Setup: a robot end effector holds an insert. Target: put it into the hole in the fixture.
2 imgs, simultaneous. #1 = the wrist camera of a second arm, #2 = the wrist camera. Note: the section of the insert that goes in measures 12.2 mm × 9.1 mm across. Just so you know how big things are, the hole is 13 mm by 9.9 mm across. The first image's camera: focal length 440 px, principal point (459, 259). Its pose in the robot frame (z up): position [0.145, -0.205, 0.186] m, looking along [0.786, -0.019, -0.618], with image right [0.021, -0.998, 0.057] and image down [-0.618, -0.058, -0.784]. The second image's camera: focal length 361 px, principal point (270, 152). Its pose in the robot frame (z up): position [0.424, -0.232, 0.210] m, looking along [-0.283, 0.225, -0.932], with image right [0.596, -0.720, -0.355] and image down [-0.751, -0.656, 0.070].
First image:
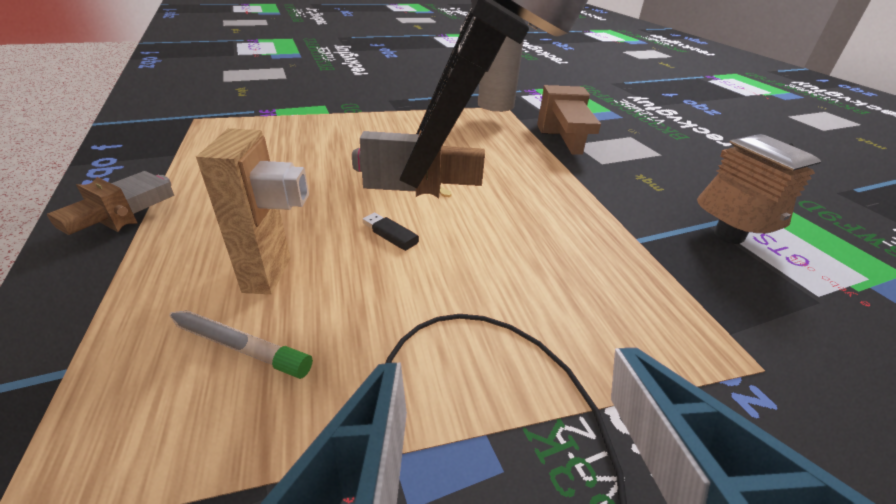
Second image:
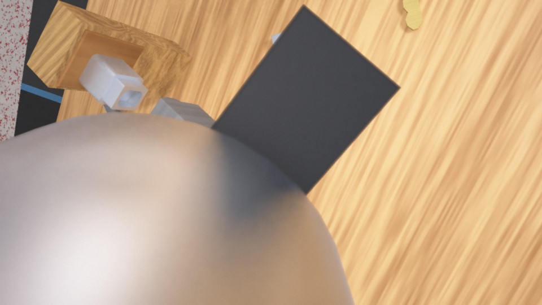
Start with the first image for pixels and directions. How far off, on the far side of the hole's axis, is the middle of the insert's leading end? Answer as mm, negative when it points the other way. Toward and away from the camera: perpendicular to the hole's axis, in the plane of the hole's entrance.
8.8
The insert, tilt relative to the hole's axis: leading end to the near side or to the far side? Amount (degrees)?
0 deg
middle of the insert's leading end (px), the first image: (353, 159)
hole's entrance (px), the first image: (303, 187)
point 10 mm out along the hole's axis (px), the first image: (321, 188)
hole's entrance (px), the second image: (130, 99)
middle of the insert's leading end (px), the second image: (165, 104)
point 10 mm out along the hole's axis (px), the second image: (143, 111)
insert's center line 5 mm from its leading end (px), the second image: (173, 111)
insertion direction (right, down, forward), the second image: [-0.72, -0.66, 0.23]
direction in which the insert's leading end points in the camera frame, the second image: [-0.72, -0.66, 0.23]
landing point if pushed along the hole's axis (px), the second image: (130, 70)
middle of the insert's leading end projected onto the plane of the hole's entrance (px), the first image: (308, 156)
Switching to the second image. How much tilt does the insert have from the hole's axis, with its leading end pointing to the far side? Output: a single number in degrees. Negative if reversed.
0
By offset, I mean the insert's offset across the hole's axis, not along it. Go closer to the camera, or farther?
Farther.
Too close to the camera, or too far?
Too close.
